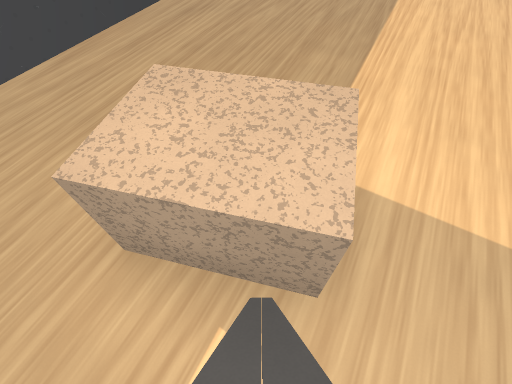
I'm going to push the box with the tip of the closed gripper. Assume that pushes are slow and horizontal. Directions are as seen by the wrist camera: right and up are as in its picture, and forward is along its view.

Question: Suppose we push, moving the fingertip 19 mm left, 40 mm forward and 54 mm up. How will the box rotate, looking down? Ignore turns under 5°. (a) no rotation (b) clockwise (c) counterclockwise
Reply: a
